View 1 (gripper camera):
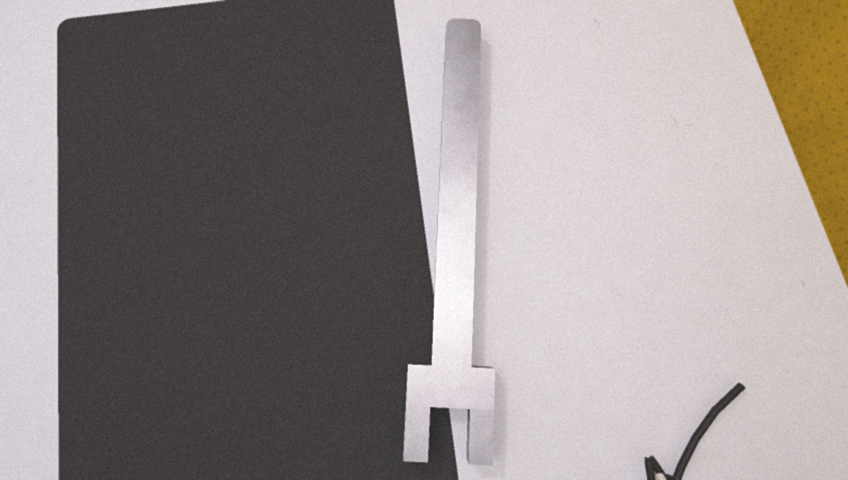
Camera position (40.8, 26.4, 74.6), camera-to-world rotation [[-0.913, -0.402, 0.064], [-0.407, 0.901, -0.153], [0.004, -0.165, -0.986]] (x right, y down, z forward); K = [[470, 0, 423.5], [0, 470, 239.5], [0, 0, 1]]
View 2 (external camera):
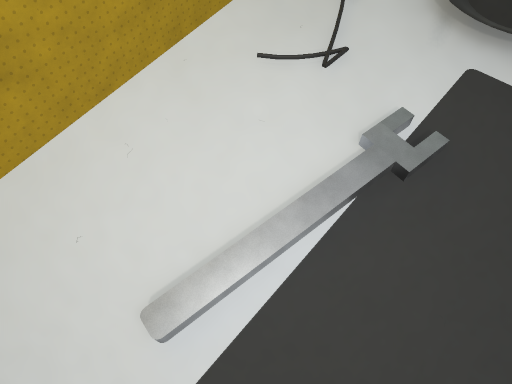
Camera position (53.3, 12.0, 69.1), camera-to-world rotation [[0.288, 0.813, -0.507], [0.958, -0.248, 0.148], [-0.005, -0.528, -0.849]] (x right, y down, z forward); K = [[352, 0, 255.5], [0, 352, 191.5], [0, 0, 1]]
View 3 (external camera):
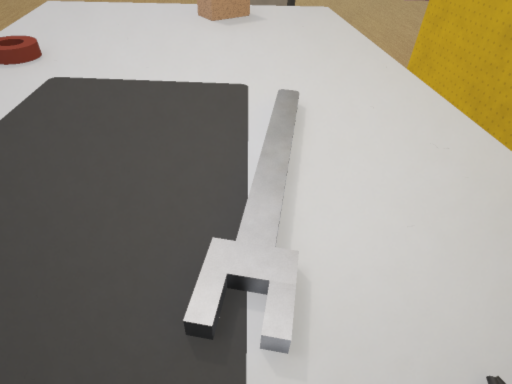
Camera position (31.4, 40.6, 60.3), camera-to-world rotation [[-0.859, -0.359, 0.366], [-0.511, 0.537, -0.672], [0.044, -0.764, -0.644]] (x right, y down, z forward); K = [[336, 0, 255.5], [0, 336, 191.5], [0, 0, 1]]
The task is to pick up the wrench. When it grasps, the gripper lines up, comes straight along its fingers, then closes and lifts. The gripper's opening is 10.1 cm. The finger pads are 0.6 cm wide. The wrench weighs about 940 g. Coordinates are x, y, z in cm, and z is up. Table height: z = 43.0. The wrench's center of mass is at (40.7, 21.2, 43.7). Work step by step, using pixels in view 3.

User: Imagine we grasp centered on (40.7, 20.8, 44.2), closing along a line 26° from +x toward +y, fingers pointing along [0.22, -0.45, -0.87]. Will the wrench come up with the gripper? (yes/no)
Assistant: Open fingertips: (210, 166) and (336, 176)
Their height above the table: 1.2 cm
Way in: clear.
The fingers overlap it by 0.4 cm from their tips.
Width at the pads: 2.5 cm
Once gripped, the pads press on it about 5° from head-on.
Weight: about 940 g
Center of mass: (270, 178)
The pads can hold that.
Answer: yes
